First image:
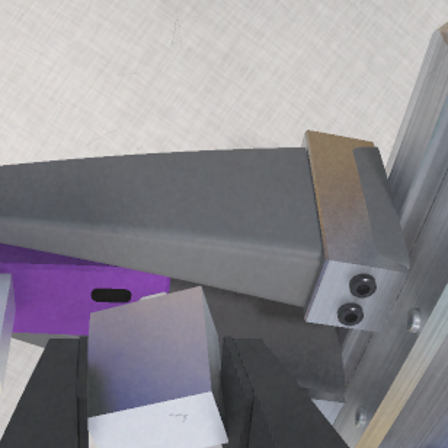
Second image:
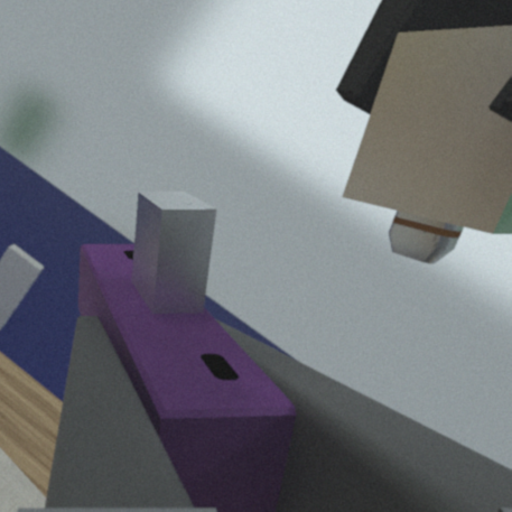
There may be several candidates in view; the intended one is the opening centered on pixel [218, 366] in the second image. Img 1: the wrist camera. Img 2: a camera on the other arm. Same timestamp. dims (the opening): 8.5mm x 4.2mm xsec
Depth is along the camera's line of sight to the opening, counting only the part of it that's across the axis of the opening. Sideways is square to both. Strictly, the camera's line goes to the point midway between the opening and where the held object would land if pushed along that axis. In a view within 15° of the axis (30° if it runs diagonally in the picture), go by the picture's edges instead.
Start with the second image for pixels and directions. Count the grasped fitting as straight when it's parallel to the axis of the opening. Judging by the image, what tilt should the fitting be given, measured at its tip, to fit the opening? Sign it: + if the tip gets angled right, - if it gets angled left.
6°

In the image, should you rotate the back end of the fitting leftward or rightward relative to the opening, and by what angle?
Leftward, 6°

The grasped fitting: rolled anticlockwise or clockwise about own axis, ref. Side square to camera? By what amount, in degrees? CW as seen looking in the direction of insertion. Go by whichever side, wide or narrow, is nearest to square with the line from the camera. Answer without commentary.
25° clockwise

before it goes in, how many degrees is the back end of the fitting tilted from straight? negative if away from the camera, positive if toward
-4°

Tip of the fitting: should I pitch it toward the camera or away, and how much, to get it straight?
Away, 4°

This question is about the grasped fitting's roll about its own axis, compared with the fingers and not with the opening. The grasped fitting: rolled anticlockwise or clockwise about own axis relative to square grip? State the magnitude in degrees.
20° anticlockwise

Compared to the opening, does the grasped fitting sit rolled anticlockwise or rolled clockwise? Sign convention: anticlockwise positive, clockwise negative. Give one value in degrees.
+21

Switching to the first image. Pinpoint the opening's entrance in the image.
(111, 295)

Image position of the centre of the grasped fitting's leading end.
(154, 299)

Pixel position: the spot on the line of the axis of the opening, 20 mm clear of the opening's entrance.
(107, 369)

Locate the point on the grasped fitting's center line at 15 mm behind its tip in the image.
(155, 360)

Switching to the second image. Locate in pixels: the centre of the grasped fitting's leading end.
(412, 257)

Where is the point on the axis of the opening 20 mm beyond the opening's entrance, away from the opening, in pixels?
(235, 256)

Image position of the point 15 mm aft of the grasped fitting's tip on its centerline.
(455, 152)

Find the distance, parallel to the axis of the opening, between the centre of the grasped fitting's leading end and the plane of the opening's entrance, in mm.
22.3 mm

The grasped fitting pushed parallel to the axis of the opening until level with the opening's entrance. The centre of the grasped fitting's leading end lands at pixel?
(376, 389)

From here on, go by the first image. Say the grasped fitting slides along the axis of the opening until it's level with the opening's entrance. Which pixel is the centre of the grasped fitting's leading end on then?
(154, 216)

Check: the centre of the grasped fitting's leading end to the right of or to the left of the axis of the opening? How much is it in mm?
8.2 mm right

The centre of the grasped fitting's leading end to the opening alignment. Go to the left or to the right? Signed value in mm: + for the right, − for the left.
-8.2

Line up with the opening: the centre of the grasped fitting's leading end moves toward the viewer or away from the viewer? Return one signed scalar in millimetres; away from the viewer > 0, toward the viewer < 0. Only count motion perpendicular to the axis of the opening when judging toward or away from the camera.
+22.0

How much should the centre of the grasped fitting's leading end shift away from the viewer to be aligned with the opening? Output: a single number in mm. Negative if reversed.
+22.0
